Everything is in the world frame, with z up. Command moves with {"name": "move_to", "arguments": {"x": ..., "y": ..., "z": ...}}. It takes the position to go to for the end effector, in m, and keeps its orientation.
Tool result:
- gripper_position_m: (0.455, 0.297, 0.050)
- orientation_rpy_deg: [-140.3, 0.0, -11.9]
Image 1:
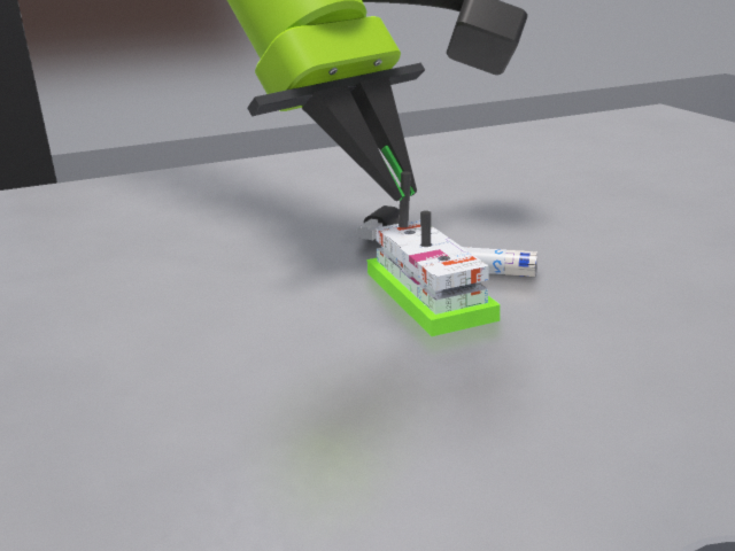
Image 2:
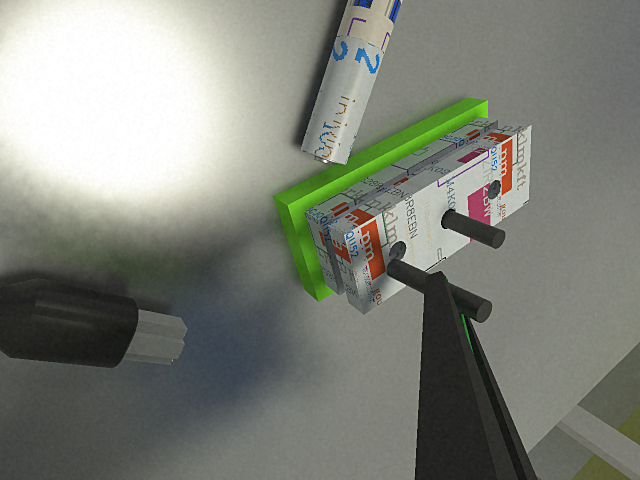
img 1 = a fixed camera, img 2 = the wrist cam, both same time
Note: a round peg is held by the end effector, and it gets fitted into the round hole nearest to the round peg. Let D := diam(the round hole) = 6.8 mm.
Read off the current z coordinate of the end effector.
0.050 m
